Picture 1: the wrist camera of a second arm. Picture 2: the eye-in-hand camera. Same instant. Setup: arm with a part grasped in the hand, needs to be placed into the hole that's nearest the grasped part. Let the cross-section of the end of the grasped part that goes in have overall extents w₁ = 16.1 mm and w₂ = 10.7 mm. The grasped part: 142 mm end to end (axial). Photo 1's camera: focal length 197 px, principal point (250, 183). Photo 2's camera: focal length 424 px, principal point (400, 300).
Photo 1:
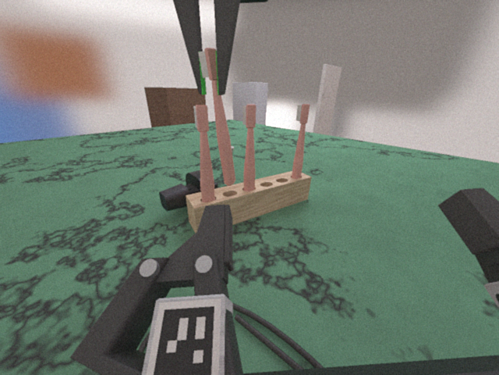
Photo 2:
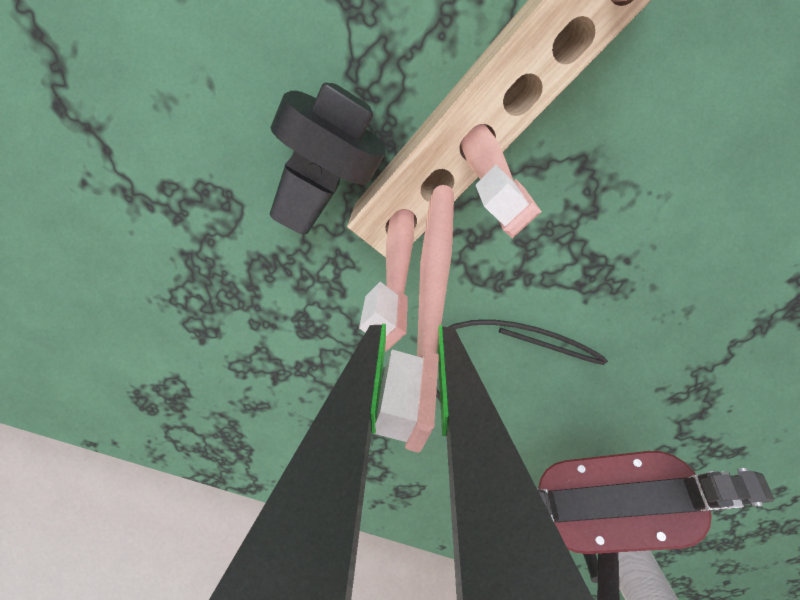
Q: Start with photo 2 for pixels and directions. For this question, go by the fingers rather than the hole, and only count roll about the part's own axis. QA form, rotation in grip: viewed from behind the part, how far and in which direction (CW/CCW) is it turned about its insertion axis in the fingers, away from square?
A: 15° CW
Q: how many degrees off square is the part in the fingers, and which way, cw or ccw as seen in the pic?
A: 15° cw
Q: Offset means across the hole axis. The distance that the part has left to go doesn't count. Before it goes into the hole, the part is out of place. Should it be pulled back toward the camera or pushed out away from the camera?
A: Pulled back
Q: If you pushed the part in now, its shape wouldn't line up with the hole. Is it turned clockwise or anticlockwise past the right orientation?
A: It's turned anticlockwise past it.
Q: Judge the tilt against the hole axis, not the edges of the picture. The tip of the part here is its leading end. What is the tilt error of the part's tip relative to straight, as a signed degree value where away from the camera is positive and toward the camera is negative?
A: -5°
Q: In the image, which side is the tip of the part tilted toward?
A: Right
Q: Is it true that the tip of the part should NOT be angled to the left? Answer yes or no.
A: no
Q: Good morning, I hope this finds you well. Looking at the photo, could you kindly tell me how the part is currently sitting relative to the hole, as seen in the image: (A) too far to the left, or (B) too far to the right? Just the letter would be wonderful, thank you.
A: B
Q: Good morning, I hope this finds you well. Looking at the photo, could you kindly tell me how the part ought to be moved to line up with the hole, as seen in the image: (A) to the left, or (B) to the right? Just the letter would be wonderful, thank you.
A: A
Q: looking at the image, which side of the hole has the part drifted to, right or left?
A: right
